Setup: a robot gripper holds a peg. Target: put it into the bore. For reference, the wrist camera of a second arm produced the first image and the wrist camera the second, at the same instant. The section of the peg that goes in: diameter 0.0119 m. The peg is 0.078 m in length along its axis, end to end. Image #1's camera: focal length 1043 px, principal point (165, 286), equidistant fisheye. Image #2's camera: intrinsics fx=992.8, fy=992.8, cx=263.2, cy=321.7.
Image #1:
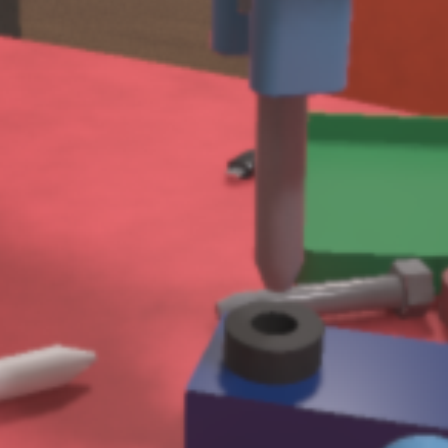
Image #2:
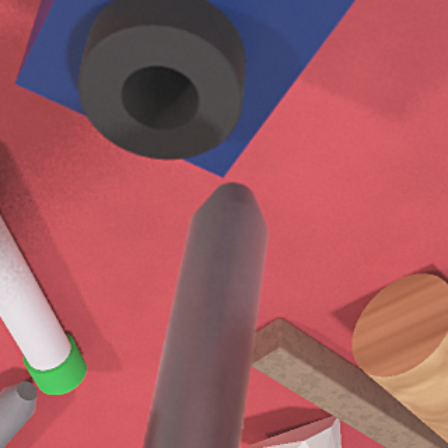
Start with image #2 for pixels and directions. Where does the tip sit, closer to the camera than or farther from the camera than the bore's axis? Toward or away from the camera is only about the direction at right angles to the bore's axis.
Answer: Farther
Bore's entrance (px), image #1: (274, 323)
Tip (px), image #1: (277, 287)
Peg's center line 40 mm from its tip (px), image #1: (281, 128)
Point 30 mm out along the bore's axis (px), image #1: (279, 219)
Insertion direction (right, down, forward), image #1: [0.01, 0.88, 0.47]
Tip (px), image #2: (234, 198)
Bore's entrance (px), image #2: (160, 98)
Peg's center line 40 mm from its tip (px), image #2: (197, 414)
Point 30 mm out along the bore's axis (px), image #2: (139, 231)
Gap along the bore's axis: 18.2 mm
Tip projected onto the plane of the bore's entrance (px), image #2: (240, 122)
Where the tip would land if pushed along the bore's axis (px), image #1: (274, 350)
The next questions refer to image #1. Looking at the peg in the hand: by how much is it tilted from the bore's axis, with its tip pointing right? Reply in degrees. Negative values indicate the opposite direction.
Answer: +1
